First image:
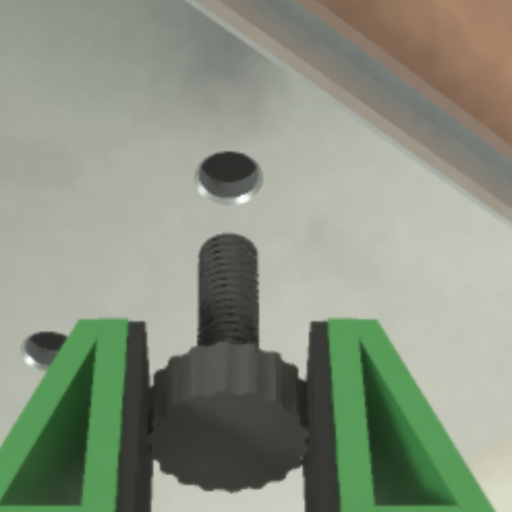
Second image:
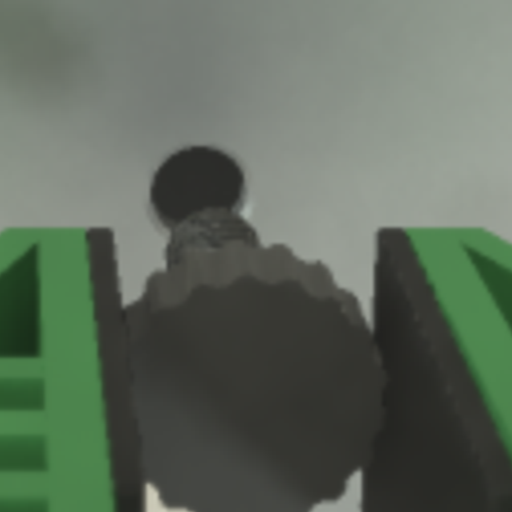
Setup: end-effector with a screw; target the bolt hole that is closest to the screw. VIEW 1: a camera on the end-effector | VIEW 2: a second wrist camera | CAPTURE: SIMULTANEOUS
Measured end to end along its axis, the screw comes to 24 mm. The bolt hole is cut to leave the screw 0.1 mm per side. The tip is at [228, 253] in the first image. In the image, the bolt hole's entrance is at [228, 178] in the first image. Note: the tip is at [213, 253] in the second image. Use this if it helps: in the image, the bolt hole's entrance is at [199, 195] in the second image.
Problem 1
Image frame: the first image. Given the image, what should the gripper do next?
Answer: It's lined up and straight, so push it straight in.
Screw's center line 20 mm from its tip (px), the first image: [228, 408]
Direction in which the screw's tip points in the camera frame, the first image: [0.00, -0.78, 0.63]
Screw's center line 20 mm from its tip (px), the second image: [243, 376]
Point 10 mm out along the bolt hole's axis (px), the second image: [211, 245]
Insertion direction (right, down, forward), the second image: [0.00, -0.38, 0.93]
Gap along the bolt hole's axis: 11.4 mm
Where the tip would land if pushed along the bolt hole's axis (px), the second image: [199, 195]
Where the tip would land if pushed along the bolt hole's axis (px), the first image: [228, 178]
